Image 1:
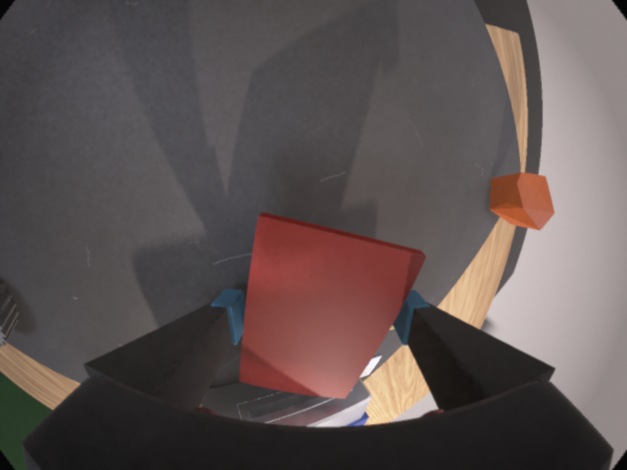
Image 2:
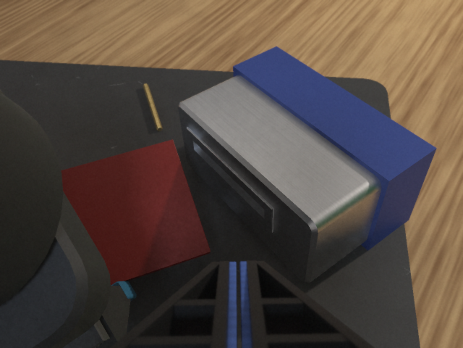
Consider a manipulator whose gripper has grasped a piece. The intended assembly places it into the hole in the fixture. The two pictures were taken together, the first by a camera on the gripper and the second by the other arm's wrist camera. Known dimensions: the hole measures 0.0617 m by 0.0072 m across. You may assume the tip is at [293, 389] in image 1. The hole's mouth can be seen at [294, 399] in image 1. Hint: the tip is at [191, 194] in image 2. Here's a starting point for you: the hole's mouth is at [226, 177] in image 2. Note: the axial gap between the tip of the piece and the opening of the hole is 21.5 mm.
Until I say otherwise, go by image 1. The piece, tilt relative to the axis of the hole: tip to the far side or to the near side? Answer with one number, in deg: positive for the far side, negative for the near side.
-3.3
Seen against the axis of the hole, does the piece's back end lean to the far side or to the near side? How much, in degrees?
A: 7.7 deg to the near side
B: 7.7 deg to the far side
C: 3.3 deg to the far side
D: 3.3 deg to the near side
C
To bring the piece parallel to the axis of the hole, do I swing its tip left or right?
Right
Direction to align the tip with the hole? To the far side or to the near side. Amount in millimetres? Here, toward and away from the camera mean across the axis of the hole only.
Far side, 1.9 mm
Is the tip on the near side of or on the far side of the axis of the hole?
Near side
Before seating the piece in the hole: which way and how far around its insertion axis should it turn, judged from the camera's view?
counterclockwise 25.9°
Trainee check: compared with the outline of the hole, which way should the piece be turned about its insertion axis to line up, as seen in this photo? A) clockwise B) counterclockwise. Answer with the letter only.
B
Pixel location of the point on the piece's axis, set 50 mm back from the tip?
[315, 330]
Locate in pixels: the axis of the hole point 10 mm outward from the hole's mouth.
[293, 394]
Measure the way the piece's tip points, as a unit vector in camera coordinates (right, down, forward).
[-0.24, 0.90, 0.35]
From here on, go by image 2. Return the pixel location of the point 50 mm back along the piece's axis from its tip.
[89, 226]
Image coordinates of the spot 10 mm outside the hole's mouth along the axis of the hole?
[210, 186]
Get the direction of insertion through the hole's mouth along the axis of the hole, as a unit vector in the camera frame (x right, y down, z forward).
[0.80, -0.46, 0.39]
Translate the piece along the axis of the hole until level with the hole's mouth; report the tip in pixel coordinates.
[226, 174]
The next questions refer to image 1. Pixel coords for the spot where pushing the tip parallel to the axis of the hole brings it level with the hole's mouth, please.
[295, 402]
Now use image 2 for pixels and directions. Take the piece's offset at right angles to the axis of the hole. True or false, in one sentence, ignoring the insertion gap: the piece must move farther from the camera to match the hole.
True, it must move farther from the camera.
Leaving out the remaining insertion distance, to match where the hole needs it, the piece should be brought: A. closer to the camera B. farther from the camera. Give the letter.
B
